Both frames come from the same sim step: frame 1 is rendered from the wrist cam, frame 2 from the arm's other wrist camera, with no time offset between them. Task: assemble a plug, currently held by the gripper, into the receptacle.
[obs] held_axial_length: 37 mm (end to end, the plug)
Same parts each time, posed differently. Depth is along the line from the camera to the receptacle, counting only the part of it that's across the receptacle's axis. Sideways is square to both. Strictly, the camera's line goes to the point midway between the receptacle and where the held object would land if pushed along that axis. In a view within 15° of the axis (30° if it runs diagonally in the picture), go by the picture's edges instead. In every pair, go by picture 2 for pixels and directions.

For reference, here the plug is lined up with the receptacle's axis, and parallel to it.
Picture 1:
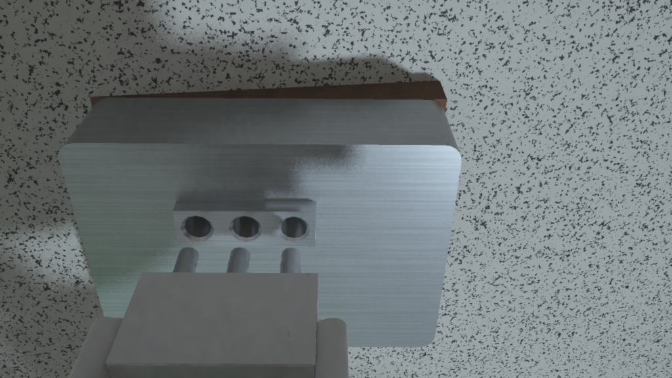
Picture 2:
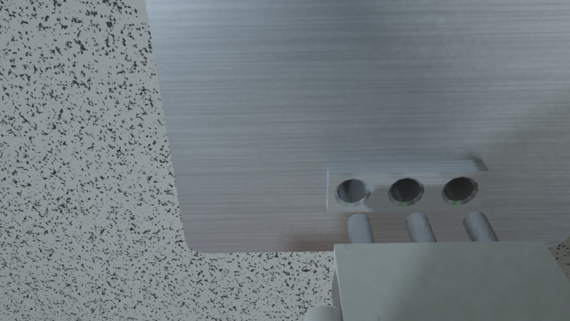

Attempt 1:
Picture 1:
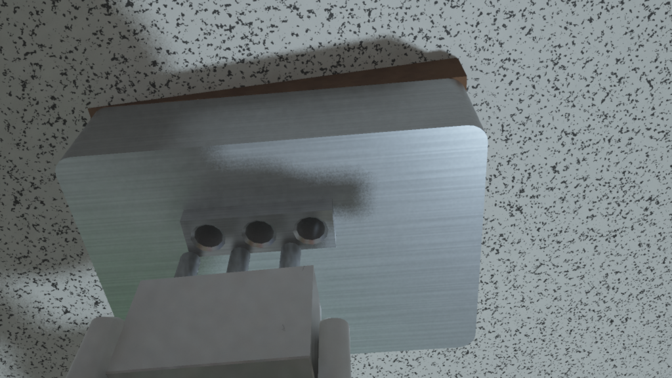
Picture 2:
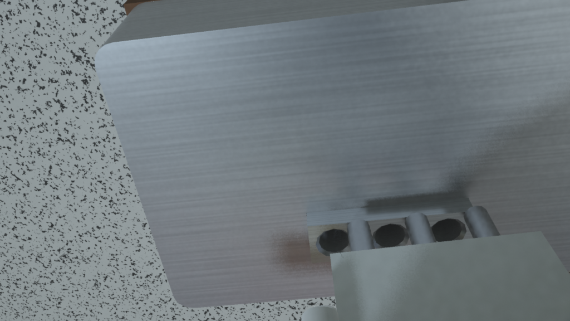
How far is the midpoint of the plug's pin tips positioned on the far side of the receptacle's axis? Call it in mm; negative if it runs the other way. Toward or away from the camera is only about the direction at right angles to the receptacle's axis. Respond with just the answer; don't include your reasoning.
-4
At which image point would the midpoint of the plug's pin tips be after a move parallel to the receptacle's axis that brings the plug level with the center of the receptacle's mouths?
(415, 218)

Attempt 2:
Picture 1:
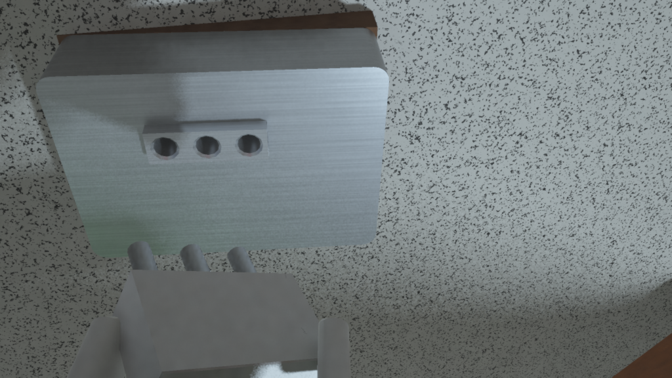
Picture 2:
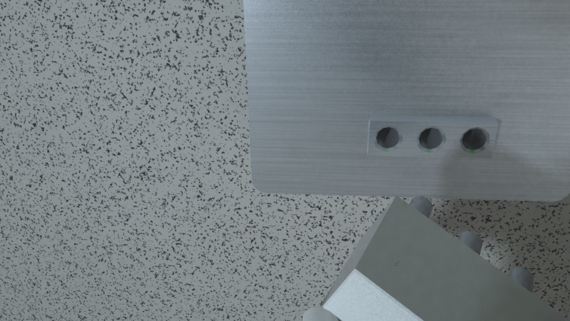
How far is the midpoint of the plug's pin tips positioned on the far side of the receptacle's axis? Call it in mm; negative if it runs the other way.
2
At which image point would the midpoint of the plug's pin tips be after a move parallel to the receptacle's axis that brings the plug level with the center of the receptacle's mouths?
(430, 148)
